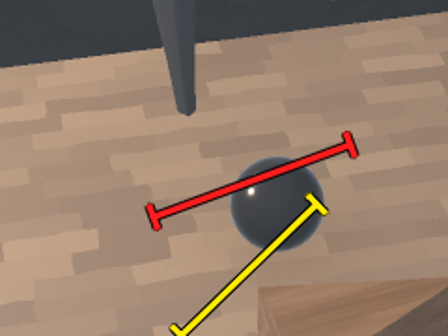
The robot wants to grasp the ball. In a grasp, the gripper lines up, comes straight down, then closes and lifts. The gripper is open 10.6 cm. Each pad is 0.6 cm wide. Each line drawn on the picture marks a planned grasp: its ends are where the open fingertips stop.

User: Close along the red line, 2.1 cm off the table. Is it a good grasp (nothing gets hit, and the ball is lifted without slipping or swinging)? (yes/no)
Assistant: no
